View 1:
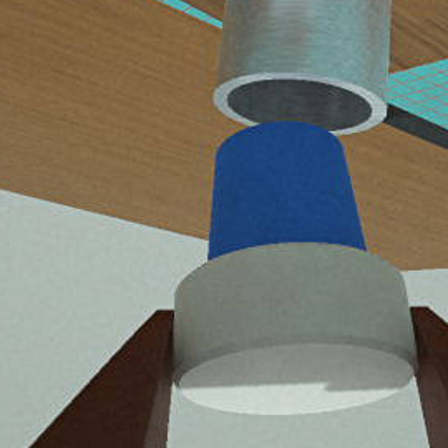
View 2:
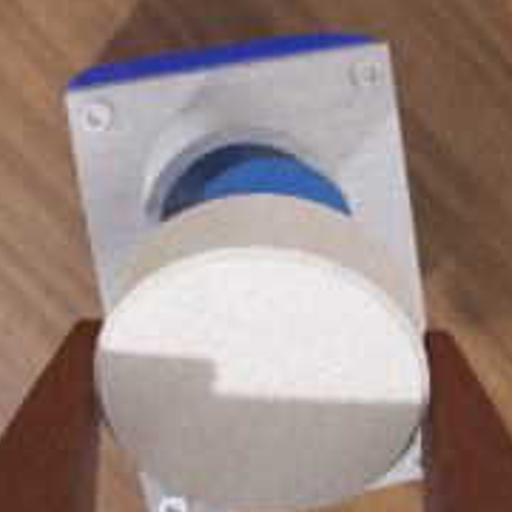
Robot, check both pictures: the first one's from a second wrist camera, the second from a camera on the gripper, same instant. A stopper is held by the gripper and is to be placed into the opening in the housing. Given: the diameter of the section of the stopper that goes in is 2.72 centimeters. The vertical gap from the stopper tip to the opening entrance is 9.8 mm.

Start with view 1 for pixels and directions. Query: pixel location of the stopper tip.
(279, 158)
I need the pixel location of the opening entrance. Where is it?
(298, 107)
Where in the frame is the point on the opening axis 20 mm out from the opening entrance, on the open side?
(289, 211)
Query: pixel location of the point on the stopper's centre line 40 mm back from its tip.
(295, 377)
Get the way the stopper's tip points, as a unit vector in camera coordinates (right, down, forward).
[-0.04, -0.79, 0.61]
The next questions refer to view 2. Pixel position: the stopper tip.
(272, 233)
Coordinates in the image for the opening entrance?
(247, 229)
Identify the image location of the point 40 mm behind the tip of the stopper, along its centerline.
(260, 394)
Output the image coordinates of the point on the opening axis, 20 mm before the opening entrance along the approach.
(261, 260)
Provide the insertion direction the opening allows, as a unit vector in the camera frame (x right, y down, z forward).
[-0.19, -0.04, 0.98]
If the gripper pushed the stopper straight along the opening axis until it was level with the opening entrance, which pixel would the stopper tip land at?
(265, 219)
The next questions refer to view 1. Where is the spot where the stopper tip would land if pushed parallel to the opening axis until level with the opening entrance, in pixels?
(284, 109)
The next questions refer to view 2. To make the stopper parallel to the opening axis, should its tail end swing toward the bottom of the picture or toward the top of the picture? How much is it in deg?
Up, 15°
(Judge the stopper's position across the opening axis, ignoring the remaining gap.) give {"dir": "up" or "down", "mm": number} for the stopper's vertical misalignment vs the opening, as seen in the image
{"dir": "up", "mm": 1.5}
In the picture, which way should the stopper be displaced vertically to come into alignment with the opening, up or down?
Down
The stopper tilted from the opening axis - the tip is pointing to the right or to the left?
Right
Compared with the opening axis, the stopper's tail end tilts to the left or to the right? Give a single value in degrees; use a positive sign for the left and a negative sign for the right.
+9
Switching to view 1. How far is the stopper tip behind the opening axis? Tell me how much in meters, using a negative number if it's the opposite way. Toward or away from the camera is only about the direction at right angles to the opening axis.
+0.0016
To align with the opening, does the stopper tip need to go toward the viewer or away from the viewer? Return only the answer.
Toward
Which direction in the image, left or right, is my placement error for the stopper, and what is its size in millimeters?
Left, 2.8 mm
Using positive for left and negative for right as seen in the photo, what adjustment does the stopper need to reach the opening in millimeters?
-2.8 mm
